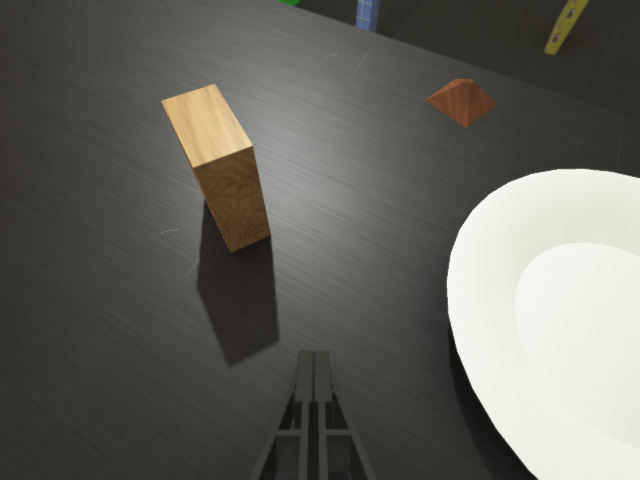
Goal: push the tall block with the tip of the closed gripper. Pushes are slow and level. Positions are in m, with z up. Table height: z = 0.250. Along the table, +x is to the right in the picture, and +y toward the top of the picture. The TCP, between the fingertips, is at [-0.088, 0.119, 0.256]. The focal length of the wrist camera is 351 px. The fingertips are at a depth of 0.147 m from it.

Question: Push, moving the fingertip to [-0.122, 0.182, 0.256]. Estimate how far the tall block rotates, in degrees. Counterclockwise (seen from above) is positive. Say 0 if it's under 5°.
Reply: 0
